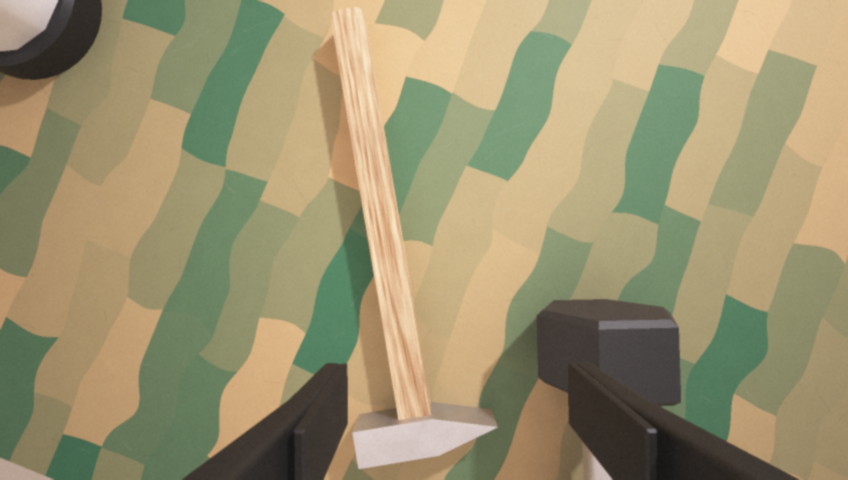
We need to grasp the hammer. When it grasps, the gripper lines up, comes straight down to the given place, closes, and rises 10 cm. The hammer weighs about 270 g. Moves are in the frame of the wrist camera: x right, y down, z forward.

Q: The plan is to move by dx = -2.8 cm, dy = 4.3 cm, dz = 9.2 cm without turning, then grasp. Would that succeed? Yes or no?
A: Yes
